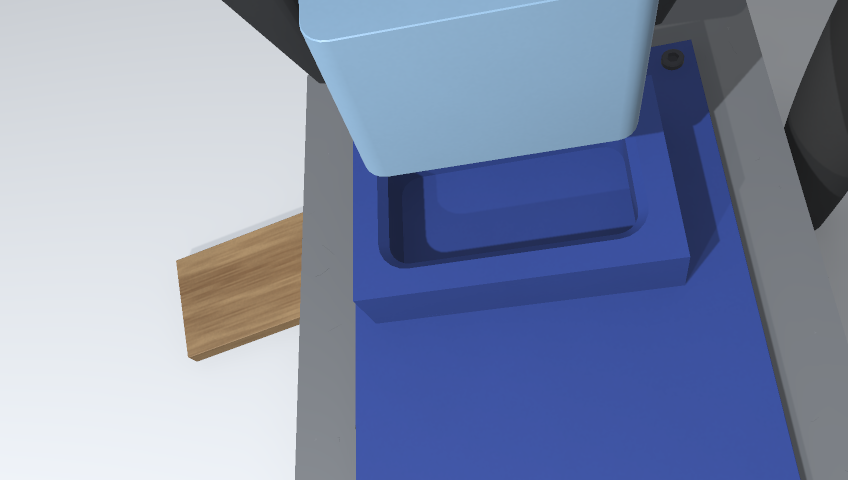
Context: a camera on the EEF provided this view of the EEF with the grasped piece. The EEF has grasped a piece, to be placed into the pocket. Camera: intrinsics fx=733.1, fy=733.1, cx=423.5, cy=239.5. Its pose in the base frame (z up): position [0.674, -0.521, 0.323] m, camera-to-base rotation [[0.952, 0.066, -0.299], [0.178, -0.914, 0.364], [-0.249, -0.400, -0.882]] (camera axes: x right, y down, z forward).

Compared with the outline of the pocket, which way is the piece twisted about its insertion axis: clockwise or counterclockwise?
It's twisted counterclockwise.
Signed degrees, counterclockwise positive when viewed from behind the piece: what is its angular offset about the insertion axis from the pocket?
+2
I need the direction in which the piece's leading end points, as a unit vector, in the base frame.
[-0.08, -0.02, -1.00]
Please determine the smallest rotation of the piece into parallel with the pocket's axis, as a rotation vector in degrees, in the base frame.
[1, -5, 0]
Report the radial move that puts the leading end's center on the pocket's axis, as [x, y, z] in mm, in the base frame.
[0.6, -9.1, 0.0]
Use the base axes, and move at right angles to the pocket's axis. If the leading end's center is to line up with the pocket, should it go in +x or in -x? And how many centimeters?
0.06 cm +x
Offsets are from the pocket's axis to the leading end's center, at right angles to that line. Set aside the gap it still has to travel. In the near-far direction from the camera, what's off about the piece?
It's too far from the camera.
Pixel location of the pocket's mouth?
(504, 186)
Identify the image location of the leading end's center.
(492, 100)
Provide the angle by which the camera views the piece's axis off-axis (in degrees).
35
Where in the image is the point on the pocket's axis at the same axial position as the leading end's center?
(488, 139)
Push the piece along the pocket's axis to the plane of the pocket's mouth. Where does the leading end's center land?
(506, 150)
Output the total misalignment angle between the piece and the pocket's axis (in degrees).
5
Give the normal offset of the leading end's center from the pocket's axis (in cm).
0.92
